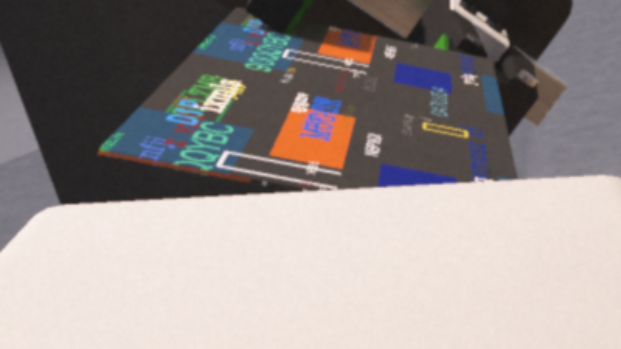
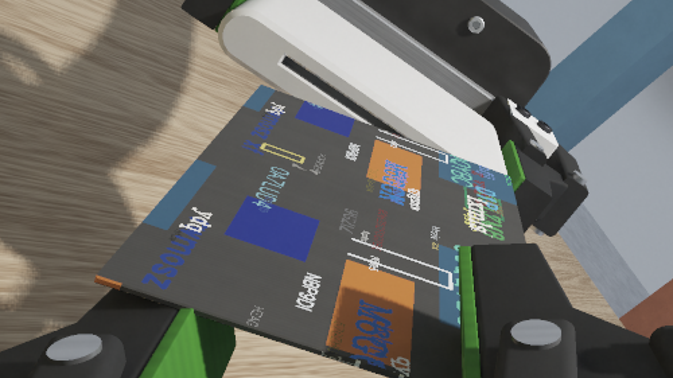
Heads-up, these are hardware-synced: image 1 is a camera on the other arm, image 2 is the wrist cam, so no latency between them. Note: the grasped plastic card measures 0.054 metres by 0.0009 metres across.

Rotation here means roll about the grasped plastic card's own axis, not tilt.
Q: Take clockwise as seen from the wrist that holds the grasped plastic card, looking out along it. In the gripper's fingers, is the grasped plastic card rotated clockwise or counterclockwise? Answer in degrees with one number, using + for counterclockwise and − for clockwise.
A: -23
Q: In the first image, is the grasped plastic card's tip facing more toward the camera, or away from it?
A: Toward
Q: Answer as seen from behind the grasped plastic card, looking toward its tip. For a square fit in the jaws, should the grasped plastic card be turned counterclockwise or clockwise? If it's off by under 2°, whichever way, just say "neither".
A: Counterclockwise
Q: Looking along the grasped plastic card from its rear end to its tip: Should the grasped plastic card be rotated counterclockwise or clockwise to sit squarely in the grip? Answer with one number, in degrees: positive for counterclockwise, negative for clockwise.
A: 23
